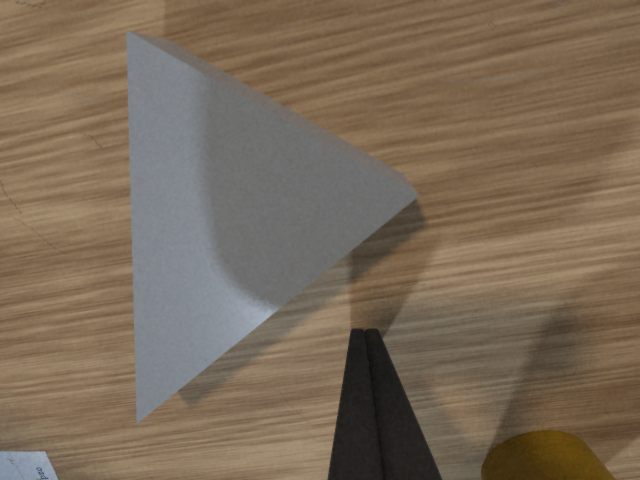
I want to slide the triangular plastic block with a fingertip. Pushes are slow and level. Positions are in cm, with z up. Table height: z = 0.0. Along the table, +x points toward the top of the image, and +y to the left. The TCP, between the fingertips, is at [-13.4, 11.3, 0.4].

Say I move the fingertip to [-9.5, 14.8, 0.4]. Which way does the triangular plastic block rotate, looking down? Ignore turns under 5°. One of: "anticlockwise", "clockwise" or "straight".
straight
